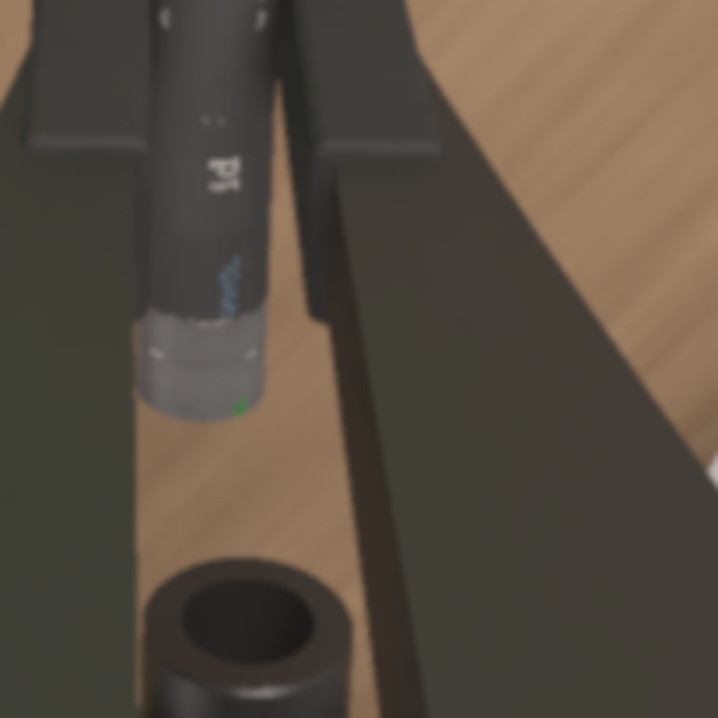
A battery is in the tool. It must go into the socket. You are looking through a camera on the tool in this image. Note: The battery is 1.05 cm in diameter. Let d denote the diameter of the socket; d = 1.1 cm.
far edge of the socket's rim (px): [248, 578]
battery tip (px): [200, 390]
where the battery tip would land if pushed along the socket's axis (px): [193, 591]
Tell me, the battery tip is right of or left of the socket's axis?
left
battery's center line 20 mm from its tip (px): [206, 166]
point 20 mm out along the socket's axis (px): [256, 409]
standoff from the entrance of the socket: 19 mm
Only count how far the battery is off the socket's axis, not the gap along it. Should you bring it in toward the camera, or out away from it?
In toward the camera
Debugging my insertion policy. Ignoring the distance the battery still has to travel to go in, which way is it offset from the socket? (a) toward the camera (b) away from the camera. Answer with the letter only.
b
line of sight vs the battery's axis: 58.1 deg
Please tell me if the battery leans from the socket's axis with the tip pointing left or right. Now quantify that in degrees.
0.0 deg
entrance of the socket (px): [248, 620]
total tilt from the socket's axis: 1.3 deg
